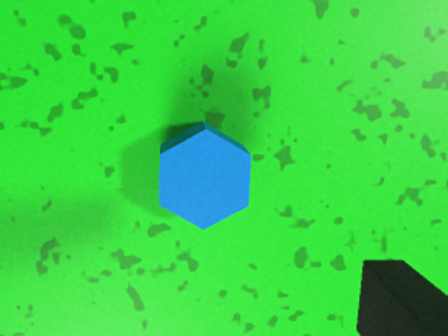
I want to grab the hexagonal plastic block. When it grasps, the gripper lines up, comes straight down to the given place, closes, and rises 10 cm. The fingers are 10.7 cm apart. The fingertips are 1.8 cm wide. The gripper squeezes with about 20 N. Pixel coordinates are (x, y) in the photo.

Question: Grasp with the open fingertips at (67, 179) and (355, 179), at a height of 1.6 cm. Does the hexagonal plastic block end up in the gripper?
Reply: Yes.
